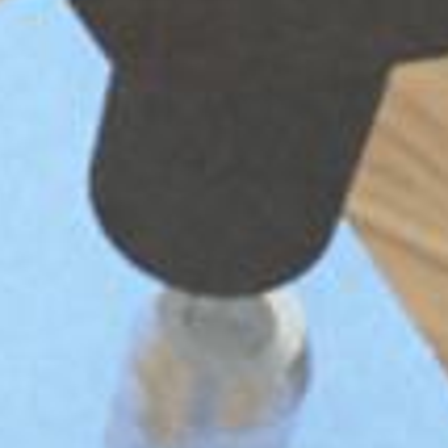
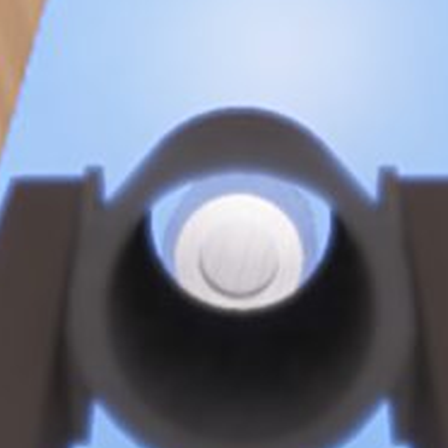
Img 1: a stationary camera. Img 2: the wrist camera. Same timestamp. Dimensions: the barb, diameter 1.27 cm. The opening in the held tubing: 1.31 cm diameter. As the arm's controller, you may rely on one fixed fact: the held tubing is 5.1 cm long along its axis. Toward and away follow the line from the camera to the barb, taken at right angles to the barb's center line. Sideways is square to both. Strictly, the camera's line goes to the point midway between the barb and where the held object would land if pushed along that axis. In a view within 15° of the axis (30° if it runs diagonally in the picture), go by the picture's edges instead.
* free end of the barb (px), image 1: (230, 319)
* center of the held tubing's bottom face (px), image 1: (212, 194)
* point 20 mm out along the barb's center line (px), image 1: (277, 159)
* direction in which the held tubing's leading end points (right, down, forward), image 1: [0.04, 0.58, 0.81]
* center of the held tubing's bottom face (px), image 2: (240, 218)
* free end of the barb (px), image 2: (238, 259)
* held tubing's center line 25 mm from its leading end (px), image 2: (240, 253)
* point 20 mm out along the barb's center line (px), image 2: (232, 290)
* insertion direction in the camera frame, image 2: [0.02, -0.04, 1.00]
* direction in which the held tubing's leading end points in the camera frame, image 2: [0.00, -0.04, 1.00]
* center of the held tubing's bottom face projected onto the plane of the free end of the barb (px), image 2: (243, 207)
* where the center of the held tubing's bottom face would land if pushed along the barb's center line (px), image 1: (190, 276)
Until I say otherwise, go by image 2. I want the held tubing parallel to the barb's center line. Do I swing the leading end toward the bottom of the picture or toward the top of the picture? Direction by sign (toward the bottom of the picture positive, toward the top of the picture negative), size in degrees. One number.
0
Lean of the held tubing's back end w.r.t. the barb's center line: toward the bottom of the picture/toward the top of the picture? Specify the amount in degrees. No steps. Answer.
0 degrees
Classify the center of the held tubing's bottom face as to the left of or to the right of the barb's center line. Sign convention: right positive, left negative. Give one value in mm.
+0.4
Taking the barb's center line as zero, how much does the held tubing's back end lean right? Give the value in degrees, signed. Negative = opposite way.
+1
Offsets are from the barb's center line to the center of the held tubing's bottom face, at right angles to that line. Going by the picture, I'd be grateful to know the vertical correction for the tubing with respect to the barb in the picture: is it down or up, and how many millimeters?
Down, 4.1 mm
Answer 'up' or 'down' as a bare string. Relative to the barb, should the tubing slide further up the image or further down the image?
down
